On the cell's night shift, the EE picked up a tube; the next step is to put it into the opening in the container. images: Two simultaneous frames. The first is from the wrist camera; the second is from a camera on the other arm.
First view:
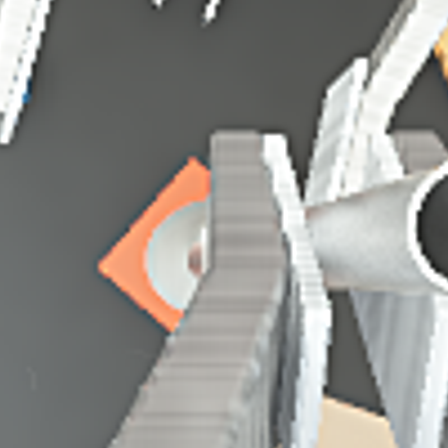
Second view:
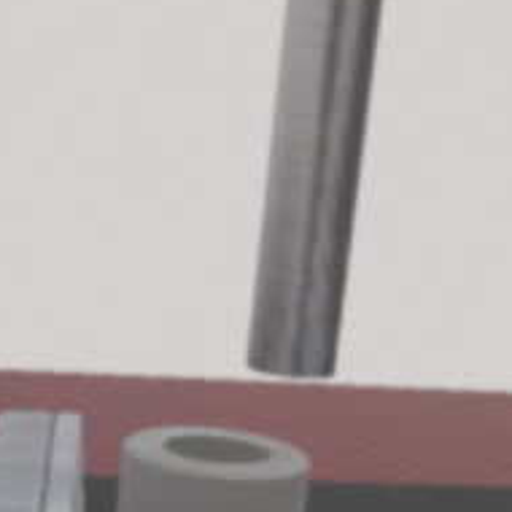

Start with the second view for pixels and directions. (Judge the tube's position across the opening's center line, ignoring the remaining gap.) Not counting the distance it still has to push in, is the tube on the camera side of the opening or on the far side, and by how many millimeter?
On the far side, 3 mm.
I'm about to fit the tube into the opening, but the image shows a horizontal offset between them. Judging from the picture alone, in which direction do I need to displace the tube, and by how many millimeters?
Left, 5 mm.
